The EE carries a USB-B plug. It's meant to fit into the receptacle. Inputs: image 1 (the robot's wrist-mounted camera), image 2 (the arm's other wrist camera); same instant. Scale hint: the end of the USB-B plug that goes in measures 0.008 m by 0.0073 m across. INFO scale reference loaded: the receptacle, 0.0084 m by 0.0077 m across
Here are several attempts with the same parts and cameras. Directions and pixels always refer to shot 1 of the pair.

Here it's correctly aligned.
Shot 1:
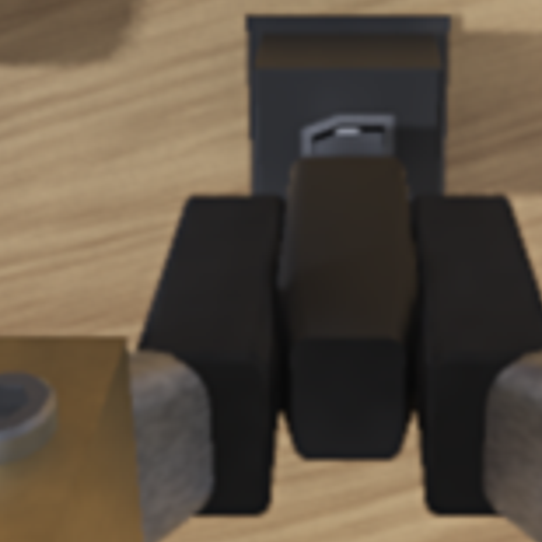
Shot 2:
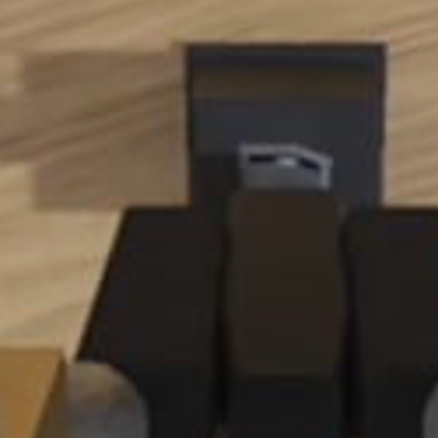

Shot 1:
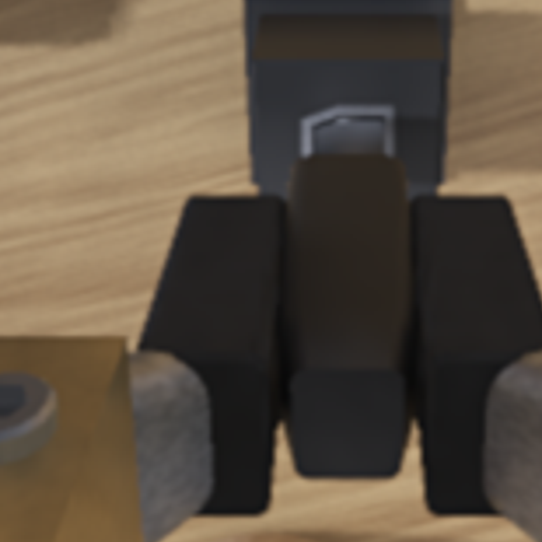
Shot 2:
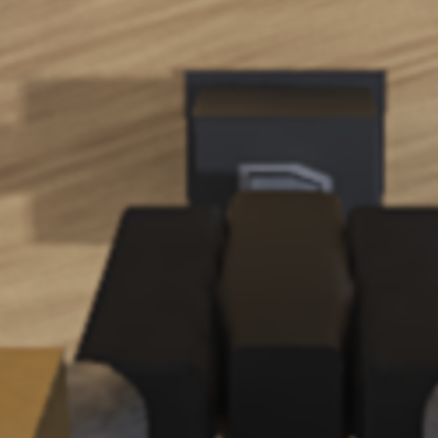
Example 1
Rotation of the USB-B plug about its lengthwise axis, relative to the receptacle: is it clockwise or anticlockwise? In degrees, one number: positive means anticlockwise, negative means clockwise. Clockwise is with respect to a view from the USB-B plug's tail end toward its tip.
0
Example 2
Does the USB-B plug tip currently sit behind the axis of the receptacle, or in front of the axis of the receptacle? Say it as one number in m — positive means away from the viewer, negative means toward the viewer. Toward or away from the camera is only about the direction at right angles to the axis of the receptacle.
0.0000
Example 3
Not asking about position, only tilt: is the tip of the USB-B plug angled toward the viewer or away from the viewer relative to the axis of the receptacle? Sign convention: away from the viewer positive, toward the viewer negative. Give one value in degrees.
0
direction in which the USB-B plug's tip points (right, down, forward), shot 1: [0.00, -0.40, 0.92]

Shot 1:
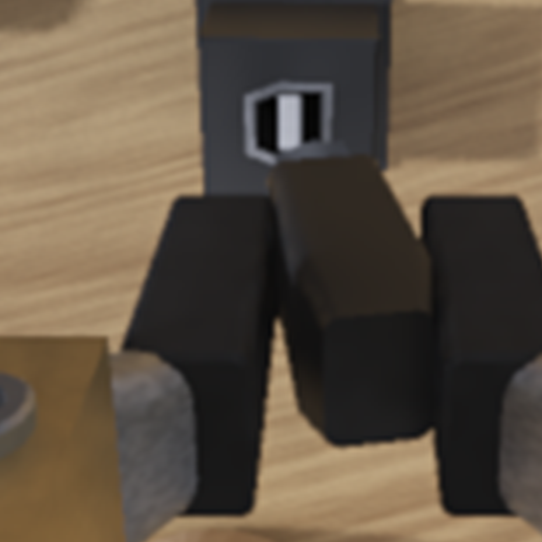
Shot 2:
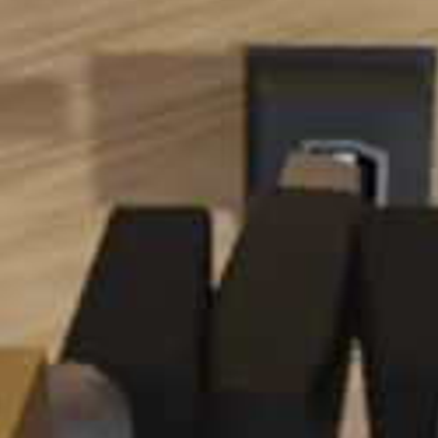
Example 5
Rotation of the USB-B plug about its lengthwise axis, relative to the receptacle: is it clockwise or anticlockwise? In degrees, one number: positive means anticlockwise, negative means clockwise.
1
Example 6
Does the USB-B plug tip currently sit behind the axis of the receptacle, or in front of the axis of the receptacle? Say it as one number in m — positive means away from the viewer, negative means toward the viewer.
0.0024
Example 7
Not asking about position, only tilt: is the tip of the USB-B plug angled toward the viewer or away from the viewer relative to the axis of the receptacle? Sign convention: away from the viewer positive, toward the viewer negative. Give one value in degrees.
7
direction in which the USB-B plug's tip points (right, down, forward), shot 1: [-0.16, -0.24, 0.96]

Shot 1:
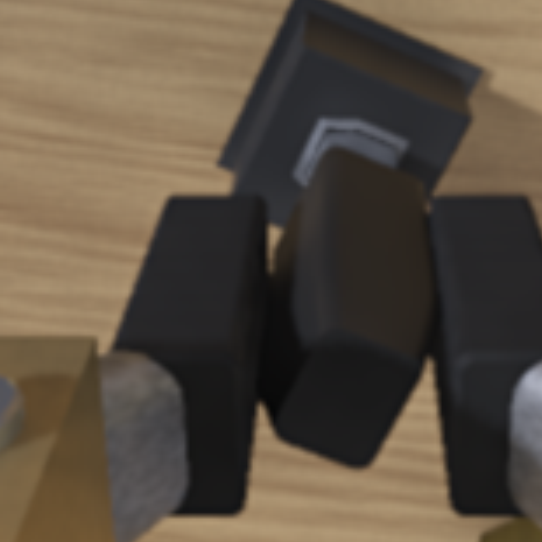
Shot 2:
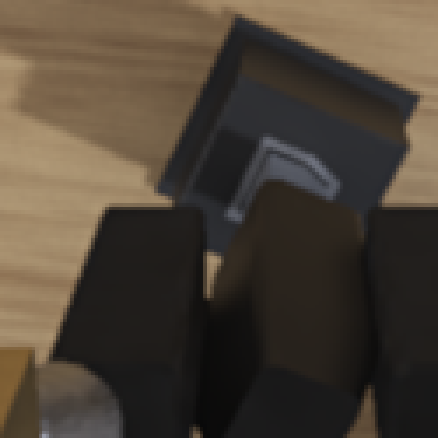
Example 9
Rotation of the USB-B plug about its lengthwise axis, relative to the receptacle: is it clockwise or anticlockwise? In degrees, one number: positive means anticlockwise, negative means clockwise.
0
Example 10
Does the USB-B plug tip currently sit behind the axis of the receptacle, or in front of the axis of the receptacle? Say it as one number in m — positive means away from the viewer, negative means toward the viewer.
-0.0001
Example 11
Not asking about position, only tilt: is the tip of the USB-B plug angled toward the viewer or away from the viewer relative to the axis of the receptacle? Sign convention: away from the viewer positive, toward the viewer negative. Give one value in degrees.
0
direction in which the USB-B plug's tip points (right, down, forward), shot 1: [0.00, -0.31, 0.95]
